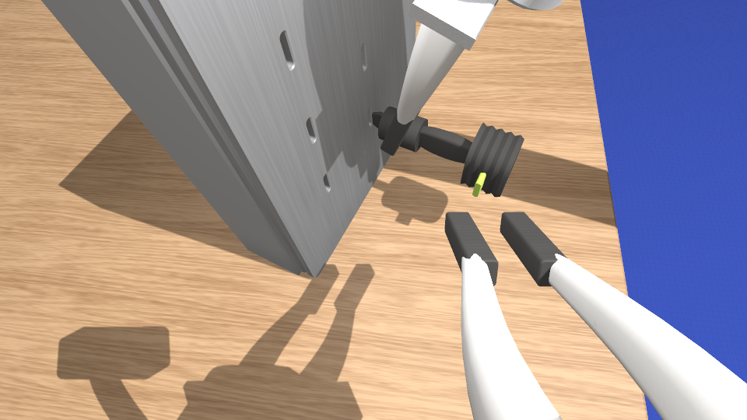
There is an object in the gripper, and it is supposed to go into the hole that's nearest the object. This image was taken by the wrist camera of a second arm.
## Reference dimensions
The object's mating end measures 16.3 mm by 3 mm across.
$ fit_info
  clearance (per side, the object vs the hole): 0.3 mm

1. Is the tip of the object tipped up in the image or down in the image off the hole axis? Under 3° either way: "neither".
neither

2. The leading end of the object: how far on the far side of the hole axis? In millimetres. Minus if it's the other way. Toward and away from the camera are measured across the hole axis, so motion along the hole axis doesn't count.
0

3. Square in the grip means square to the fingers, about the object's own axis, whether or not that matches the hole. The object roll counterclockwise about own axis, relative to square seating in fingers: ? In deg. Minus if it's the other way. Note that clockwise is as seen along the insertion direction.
0

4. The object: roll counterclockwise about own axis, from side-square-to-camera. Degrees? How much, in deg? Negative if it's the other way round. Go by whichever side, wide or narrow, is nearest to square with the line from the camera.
-36
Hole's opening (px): (370, 117)
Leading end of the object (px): (373, 118)
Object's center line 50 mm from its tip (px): (445, 144)
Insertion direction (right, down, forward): [-0.88, -0.38, 0.28]
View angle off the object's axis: 70°
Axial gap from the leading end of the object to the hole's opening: 2 mm
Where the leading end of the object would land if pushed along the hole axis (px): (370, 117)
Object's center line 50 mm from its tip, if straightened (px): (445, 144)
